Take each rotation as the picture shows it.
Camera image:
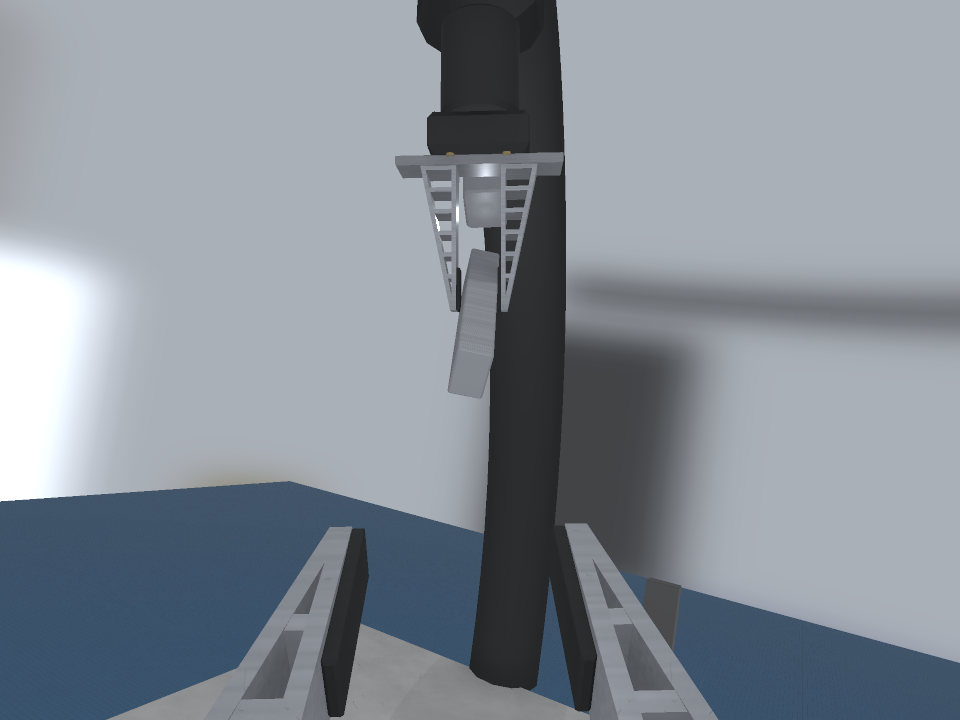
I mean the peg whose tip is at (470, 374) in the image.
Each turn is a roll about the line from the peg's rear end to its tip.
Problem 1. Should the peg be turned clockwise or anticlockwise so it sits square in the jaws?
anticlockwise
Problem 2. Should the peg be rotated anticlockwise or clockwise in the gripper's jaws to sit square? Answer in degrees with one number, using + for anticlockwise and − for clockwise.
14
